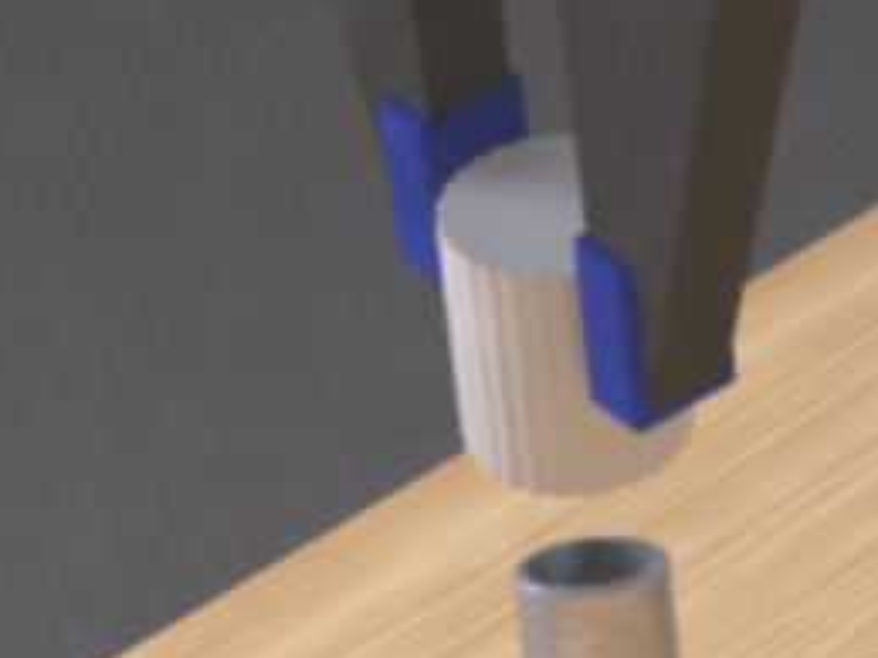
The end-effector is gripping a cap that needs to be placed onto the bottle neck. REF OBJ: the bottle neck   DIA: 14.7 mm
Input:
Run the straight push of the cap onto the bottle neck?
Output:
Not yet. Swing the cap's top 20° away from the camera, pivoting on its leading end. Shift the cap 0.7 mm away from the camera. Then guide it straight on.
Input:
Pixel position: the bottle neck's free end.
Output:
(590, 563)
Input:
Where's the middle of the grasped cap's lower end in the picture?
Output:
(579, 423)
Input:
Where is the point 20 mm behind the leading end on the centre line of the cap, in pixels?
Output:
(560, 248)
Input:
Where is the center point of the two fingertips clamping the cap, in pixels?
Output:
(564, 317)
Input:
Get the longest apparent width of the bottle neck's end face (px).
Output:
159 px
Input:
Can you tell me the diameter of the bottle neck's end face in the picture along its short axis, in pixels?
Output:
57 px
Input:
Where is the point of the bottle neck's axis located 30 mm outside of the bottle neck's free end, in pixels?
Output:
(557, 252)
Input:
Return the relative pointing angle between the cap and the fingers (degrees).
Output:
0°
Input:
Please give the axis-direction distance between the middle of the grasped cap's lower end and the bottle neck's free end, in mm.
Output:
13.9 mm
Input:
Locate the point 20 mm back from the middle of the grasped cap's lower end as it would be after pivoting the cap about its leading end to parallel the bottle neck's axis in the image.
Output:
(556, 213)
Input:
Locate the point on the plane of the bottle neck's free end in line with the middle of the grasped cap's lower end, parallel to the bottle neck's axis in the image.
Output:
(594, 565)
